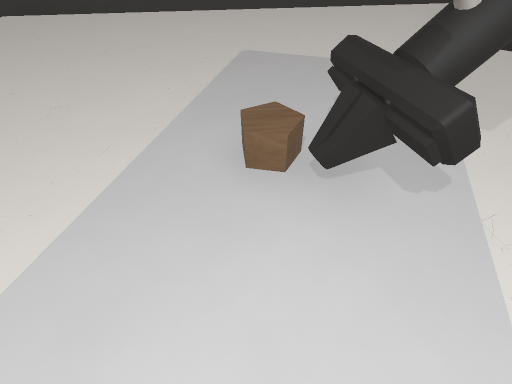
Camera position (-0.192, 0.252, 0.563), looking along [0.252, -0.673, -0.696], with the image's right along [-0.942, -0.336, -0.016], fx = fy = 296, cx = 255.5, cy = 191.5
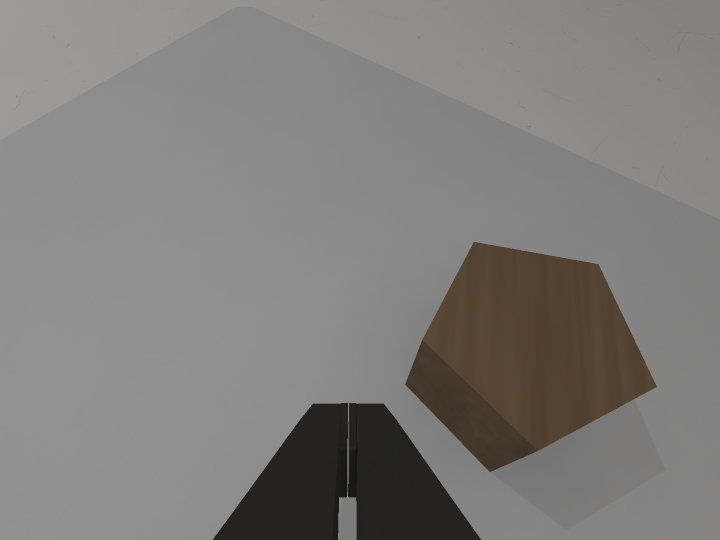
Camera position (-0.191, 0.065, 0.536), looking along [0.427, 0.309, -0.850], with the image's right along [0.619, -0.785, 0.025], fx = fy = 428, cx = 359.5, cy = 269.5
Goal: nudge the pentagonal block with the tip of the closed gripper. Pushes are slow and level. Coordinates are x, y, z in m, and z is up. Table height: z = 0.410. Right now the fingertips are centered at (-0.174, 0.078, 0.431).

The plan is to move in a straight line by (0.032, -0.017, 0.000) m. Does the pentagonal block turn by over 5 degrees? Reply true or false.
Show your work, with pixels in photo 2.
The push goes from (348, 425) to (478, 365).
In photo 2, it goes mostly right.
The center of mass is at (512, 355). Projected to the push's height, it's at (517, 349).
The push's line passes through the center of mass.
Pushing right, through the center of mass, slides it with almost no turn.
Answer: false
